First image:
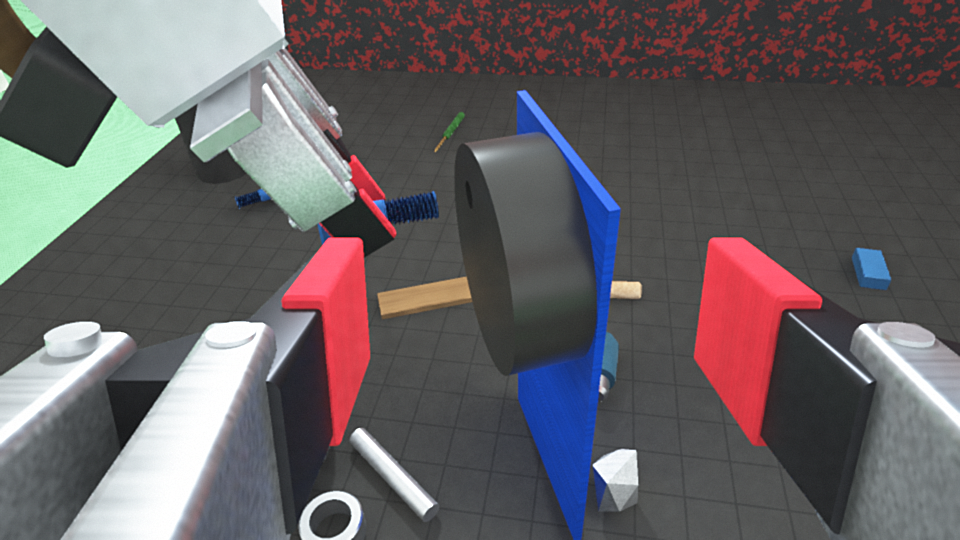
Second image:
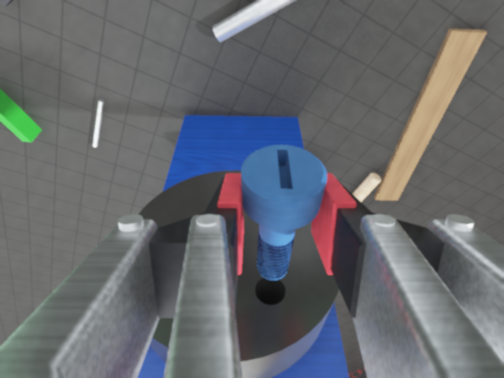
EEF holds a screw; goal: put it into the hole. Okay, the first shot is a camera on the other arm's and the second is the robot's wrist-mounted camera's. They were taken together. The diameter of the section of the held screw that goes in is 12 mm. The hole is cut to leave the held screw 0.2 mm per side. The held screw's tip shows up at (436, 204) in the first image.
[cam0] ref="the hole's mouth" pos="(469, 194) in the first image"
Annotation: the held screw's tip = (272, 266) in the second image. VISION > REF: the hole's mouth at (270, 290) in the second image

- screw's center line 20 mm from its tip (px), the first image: (389, 212)
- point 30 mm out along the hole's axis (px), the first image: (399, 207)
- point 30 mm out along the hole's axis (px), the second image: (275, 247)
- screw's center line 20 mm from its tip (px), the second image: (276, 234)
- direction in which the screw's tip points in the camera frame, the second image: [-0.02, 0.71, 0.70]
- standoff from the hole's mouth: 14.4 mm
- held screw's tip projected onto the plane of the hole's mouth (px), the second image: (270, 285)
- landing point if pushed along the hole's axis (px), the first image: (469, 198)

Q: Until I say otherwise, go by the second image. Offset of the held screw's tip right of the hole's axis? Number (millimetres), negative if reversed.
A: -0.3

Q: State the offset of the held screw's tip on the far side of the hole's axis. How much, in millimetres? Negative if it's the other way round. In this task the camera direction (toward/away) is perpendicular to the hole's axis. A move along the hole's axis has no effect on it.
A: +2.0

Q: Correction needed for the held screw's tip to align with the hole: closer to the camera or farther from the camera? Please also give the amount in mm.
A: 2.0 mm closer
